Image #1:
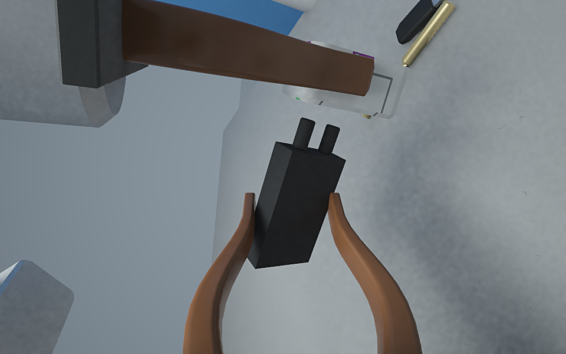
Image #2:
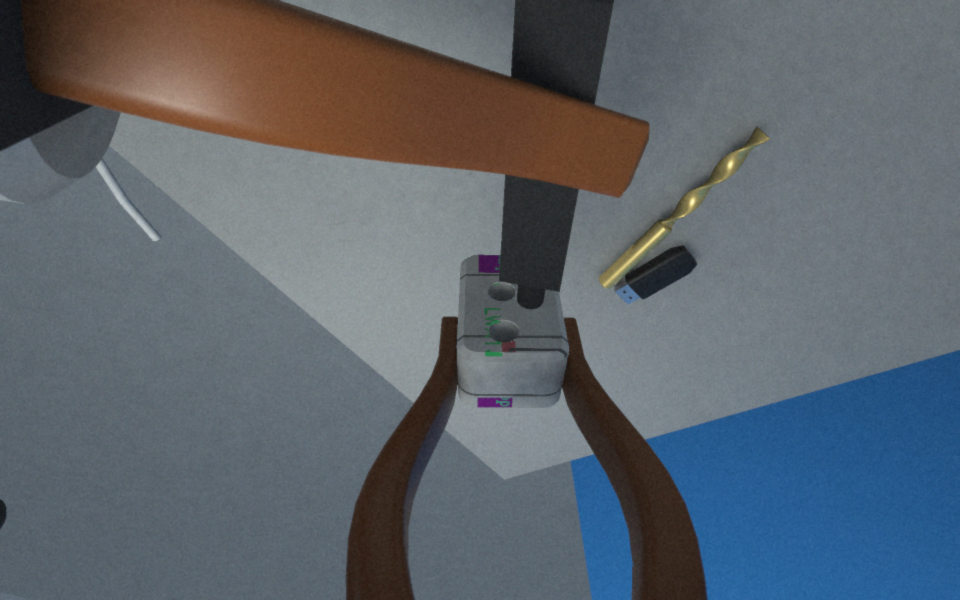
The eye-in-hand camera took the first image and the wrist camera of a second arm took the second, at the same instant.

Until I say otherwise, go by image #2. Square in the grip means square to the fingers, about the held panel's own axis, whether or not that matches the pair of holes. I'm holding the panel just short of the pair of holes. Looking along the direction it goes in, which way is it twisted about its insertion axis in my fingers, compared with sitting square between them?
Clockwise
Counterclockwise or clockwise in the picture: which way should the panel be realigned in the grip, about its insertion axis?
counterclockwise
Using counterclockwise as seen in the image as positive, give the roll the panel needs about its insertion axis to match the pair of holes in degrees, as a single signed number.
13
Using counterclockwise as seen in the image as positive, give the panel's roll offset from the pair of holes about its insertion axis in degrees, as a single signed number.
-13
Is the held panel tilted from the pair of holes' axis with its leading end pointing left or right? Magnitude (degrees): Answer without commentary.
1° left
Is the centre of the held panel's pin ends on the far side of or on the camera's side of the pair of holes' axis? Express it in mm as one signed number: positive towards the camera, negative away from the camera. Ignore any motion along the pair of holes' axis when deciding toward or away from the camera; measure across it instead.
-4
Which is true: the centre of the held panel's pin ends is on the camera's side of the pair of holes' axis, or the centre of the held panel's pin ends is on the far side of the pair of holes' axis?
far side
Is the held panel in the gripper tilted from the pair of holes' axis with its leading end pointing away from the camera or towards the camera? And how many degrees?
5° away
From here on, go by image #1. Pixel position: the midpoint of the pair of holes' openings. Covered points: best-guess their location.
[329, 105]
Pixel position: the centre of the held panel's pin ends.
[321, 122]
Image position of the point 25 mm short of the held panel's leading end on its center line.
[305, 171]
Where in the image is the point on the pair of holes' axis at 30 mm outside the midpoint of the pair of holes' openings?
[312, 169]
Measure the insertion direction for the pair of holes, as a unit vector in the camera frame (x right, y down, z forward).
[0.21, -0.93, -0.29]
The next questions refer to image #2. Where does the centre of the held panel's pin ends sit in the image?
[534, 279]
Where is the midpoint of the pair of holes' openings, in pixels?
[502, 310]
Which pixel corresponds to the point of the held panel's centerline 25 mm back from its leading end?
[544, 207]
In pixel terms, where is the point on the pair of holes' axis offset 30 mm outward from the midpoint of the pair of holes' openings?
[507, 222]
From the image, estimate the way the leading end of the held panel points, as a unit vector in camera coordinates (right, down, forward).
[-0.02, 0.69, 0.73]
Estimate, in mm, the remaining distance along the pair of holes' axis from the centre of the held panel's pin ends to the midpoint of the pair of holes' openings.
9 mm
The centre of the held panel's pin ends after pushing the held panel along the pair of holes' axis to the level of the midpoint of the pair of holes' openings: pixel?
[532, 303]
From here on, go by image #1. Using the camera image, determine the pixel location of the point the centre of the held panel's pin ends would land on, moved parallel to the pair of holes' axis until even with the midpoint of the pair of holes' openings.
[326, 104]
